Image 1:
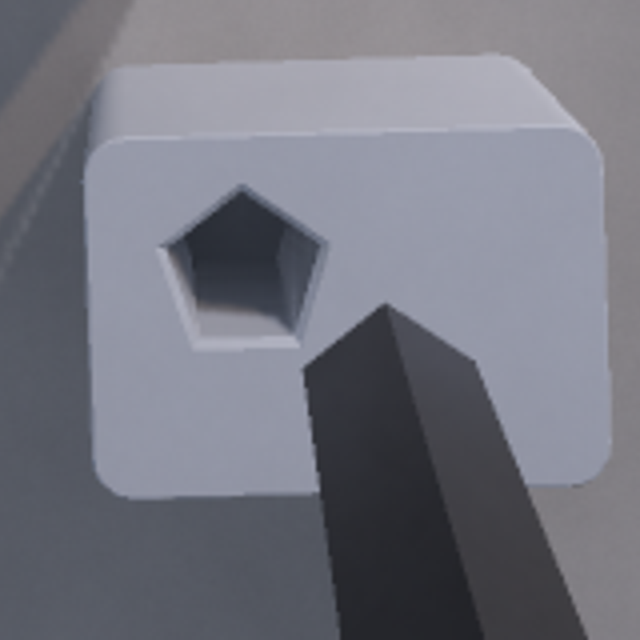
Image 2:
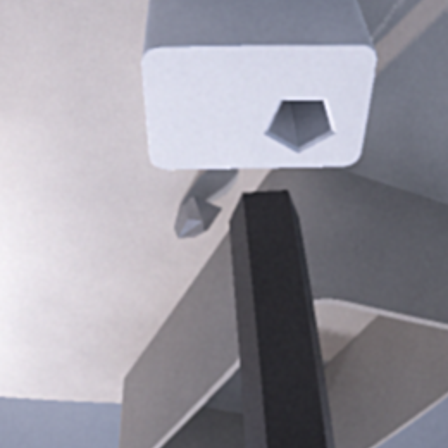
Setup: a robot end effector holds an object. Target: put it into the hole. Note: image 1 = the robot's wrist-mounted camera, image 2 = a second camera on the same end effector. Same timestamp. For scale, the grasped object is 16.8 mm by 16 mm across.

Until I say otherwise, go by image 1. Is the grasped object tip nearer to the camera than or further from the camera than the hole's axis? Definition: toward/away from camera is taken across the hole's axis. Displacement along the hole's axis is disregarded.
Further

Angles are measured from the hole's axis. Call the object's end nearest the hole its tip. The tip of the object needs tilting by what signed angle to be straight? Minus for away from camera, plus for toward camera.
+1.7°

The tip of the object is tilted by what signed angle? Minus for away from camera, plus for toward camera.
-1.7°

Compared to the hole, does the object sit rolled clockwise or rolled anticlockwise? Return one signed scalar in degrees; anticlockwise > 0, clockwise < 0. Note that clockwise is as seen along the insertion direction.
+1.4

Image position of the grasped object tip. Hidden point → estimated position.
(390, 392)

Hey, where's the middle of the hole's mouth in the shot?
(244, 274)

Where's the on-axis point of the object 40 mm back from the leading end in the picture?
(442, 589)

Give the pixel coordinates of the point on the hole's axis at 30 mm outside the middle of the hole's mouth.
(260, 375)

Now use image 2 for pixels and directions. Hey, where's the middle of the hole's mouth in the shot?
(301, 124)

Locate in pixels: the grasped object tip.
(264, 211)

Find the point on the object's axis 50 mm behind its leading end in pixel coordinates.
(288, 407)

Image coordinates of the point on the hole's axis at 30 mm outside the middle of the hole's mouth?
(315, 205)

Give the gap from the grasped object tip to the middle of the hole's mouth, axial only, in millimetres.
33 mm

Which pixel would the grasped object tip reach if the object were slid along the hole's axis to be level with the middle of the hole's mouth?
(255, 122)

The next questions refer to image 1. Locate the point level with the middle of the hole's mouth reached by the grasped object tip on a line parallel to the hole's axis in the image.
(352, 280)

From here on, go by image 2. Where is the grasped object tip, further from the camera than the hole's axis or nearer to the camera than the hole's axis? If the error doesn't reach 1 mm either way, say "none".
Nearer

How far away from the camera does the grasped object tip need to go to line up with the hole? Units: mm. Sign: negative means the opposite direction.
+3
